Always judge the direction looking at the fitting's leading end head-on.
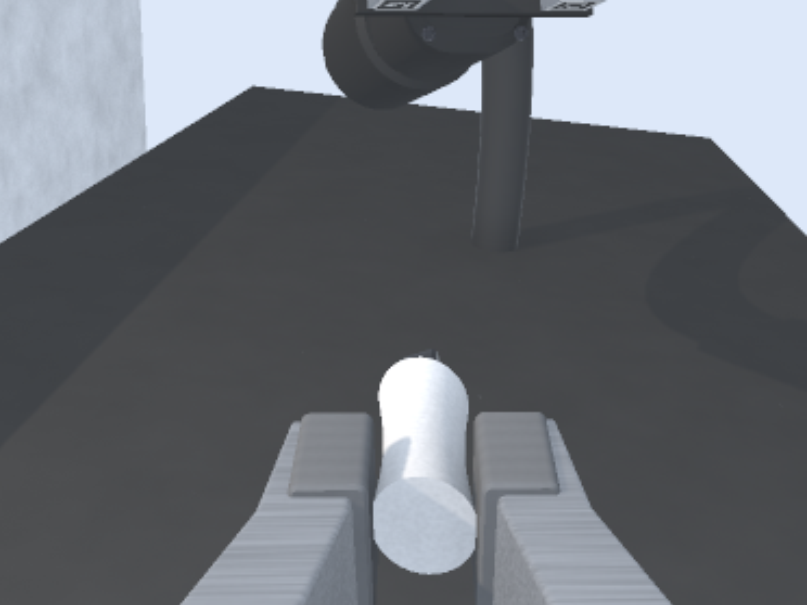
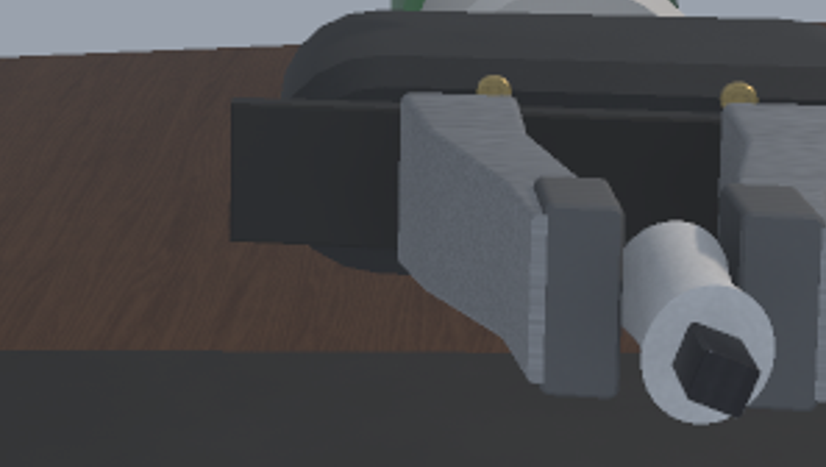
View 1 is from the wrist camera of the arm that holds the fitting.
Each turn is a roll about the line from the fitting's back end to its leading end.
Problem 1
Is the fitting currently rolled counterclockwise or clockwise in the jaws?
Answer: clockwise
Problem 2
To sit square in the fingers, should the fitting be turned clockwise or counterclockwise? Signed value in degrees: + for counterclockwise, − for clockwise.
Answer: 19
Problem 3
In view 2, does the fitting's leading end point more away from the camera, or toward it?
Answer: toward
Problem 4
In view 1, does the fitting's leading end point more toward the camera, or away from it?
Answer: away
